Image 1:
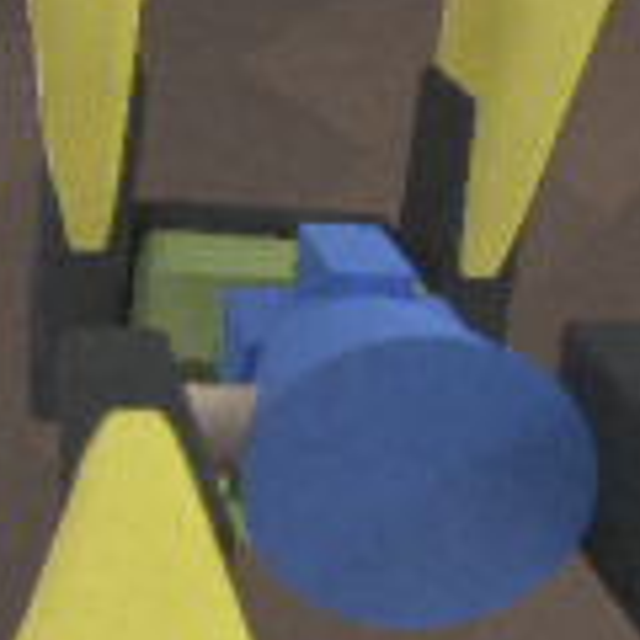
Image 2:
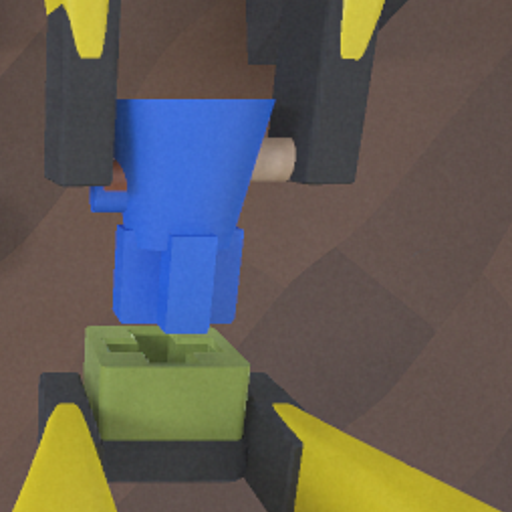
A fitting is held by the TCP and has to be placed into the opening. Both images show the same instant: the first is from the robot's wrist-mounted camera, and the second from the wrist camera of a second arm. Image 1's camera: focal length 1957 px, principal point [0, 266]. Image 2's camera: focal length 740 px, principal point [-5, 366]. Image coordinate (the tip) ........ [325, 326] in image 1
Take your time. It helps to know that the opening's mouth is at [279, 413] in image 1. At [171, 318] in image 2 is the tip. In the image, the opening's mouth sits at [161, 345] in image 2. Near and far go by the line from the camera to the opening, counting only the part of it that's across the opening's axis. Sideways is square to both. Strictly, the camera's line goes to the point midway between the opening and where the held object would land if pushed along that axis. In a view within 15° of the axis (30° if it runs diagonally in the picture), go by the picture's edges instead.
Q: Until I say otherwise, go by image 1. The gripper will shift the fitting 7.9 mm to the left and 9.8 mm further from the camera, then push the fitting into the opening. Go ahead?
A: Yes. It's already straight, so go ahead.

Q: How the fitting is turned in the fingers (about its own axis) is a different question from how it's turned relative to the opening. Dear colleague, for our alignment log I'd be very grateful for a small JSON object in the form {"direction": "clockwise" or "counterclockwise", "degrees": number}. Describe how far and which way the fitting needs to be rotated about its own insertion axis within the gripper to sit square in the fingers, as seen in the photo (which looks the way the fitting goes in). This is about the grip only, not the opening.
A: {"direction": "counterclockwise", "degrees": 3}

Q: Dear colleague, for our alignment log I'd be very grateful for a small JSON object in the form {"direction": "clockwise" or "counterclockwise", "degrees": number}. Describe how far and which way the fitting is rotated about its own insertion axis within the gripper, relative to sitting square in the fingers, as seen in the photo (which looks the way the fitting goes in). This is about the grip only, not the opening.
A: {"direction": "clockwise", "degrees": 3}

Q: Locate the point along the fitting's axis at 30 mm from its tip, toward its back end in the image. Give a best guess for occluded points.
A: [394, 444]

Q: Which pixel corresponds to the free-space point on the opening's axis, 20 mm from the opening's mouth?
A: [315, 491]

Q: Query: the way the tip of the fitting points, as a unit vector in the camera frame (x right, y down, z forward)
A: [-0.03, -0.29, 0.96]

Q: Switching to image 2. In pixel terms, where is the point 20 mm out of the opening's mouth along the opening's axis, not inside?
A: [168, 248]

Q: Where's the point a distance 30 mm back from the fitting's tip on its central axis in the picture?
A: [184, 151]

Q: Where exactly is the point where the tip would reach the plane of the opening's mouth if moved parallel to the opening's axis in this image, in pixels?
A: [167, 364]

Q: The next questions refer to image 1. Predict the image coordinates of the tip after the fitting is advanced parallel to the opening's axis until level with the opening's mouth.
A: [308, 297]
